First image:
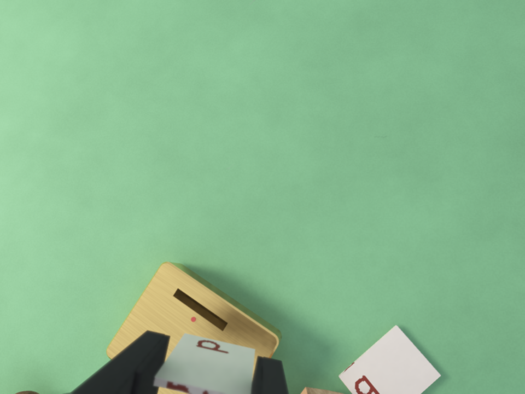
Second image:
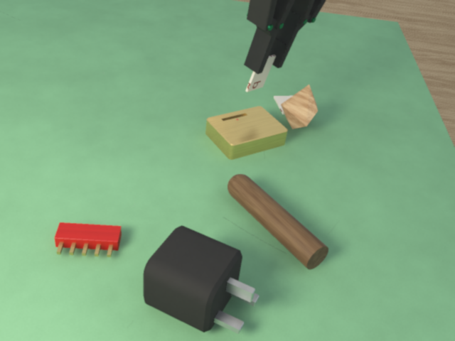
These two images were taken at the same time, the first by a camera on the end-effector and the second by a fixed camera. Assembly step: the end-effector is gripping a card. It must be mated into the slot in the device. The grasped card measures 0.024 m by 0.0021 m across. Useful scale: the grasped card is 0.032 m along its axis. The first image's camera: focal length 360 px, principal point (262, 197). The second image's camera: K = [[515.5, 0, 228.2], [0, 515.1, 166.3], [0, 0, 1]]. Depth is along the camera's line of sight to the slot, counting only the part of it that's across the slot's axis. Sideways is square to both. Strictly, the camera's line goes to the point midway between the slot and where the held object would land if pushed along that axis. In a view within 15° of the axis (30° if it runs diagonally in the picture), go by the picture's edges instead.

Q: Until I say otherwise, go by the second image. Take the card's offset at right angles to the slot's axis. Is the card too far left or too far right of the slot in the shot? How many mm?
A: Right, 14.0 mm

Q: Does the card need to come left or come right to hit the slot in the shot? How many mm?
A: Left, 14.0 mm

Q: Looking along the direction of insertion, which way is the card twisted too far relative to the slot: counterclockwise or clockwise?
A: counterclockwise

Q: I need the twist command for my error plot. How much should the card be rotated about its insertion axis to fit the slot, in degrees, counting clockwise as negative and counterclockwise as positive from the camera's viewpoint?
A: -19°

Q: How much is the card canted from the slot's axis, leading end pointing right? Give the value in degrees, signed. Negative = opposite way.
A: -13

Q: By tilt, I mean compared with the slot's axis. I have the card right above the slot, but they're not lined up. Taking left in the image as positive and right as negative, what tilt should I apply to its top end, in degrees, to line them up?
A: 13°

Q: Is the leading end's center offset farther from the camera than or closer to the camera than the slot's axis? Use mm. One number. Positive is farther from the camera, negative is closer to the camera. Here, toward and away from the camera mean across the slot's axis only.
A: +10.3

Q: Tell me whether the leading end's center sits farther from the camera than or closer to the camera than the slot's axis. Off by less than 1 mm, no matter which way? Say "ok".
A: Farther
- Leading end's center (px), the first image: (219, 344)
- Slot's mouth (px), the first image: (199, 309)
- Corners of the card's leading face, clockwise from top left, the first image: (184, 332), (255, 348), (253, 355), (183, 339)
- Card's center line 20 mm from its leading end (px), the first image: (209, 370)
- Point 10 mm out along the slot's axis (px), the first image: (192, 311)
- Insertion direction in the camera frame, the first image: [0.13, 0.23, 0.96]
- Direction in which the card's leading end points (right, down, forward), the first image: [0.02, 0.04, 1.00]
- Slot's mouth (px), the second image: (234, 117)
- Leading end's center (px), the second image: (254, 89)
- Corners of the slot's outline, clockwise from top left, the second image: (221, 118), (245, 113), (247, 115), (223, 120)
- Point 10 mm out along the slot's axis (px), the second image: (235, 107)
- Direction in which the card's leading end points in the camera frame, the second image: [-0.32, 0.76, 0.57]
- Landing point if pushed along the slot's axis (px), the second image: (250, 113)
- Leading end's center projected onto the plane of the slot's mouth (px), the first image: (234, 333)

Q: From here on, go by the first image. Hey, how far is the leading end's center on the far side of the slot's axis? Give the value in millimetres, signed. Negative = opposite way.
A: -10.3

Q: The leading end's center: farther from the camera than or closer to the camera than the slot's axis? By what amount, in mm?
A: 10.3 mm closer
